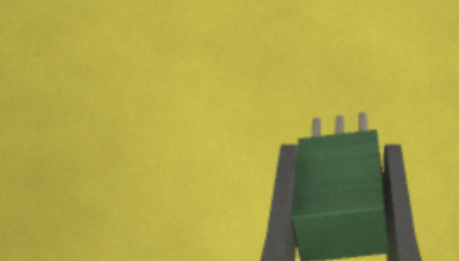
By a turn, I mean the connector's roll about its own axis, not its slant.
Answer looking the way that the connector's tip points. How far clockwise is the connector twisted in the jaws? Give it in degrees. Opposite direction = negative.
-7.7
